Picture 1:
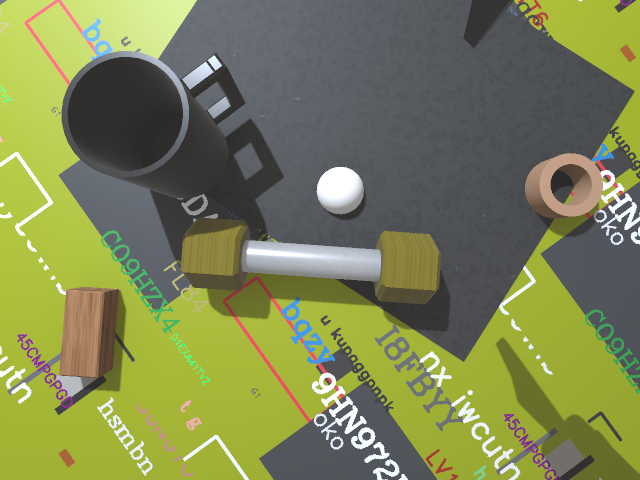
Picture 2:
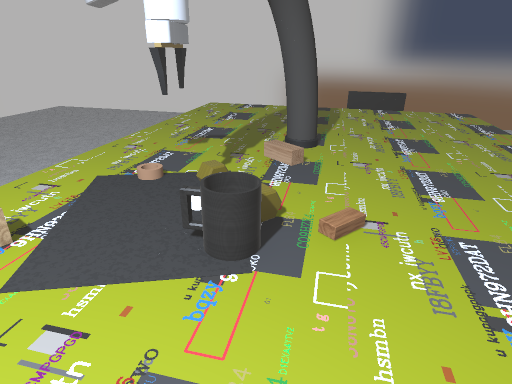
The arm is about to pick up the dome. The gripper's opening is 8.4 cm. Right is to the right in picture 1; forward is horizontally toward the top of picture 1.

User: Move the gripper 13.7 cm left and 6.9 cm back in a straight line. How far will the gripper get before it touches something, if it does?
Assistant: All the way
